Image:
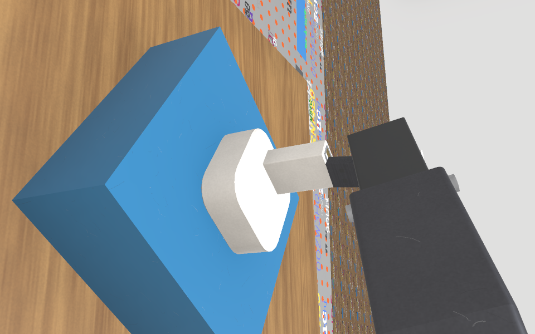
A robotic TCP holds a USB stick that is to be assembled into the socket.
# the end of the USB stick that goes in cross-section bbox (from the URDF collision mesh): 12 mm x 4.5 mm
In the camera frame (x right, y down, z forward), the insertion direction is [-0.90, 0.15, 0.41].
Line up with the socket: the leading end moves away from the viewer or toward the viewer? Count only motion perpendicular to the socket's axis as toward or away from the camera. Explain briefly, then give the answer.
Leading end at [330, 172], socket at [331, 163]
Gap along the axis ≈ 0.7 mm
Pushed straight in, it lands at [329, 172]
Its miss has a component of 3.3 px toward the viewer
Scale that way ≈ 0.78 px/mm
Offset = 3.3 / 0.78 = 4.2 mm
So: Away
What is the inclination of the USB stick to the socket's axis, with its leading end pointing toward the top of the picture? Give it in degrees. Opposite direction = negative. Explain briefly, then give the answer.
Leading end at [330, 172]
10 mm back along its center line: [355, 171]
If it were straight, that would be at [356, 168]
The difference has a component of 3.1 px toward the bottom of the picture
At about 2.67 px/mm, that's 3.1 / 2.67 = 1.2 mm
Its tail end leans asin(1.2 / 10) = 7° that way, so its leading end points toward the top of the picture
So: 7
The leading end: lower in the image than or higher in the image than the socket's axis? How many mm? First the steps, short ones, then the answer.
Leading end at [330, 172], socket at [331, 163]
Gap along the axis ≈ 0.7 mm
Pushed straight in, it lands at [329, 172]
Its miss has a component of 8.7 px toward the bottom of the picture
Scale that way ≈ 2.58 px/mm
Offset = 8.7 / 2.58 = 3.4 mm
So: Lower, 3.4 mm
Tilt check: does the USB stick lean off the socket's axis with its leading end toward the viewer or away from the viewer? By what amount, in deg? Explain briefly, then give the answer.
If it were straight, the USB stick would be seen about 73° from end-on
It's seen about 69° from end-on
Its tail end leans 73 - 69 = 4° toward the viewer, so its leading end points away from the viewer
So: Away, 4°
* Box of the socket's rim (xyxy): [325, 147, 336, 179]
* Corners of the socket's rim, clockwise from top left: [327, 147], [336, 171], [334, 179], [325, 155]
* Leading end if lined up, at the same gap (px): [332, 163]
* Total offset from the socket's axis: 5.4 mm
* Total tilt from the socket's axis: 8°
